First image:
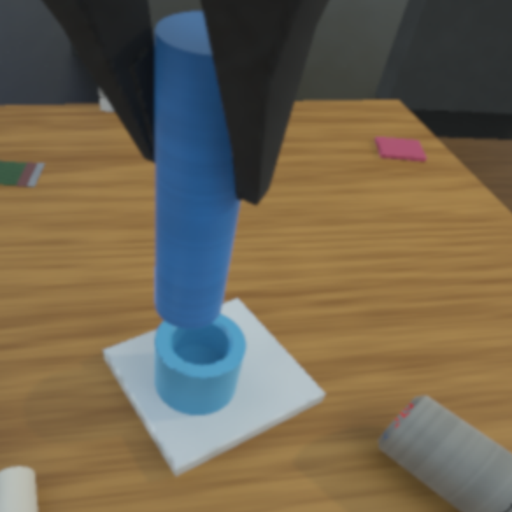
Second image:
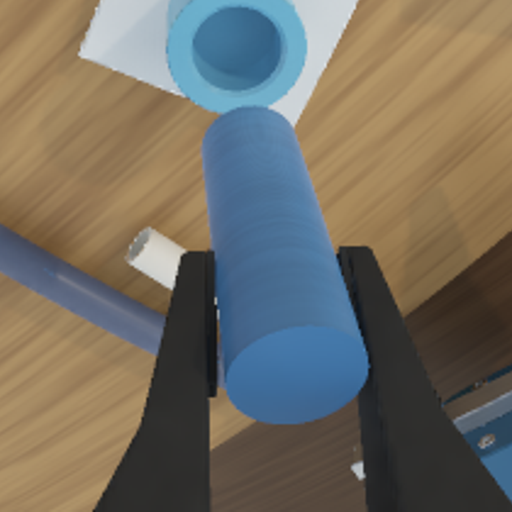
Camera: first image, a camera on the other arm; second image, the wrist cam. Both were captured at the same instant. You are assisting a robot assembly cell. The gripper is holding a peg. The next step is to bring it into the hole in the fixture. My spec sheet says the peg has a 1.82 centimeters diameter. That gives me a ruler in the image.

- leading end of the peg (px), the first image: (188, 303)
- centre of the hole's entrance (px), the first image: (200, 340)
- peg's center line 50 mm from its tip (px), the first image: (206, 105)
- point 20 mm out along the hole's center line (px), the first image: (206, 293)
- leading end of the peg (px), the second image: (249, 148)
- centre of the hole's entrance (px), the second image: (237, 51)
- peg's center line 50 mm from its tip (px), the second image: (286, 323)
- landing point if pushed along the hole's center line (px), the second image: (240, 96)
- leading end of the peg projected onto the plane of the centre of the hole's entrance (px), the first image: (183, 360)
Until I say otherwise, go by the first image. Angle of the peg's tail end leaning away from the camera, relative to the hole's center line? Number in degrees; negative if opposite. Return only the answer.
-2.1
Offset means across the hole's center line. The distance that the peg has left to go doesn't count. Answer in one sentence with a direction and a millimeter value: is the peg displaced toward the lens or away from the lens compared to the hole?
It is displaced 9.3 mm toward the lens.
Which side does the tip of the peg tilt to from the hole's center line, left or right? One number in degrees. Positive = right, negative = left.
-0.3
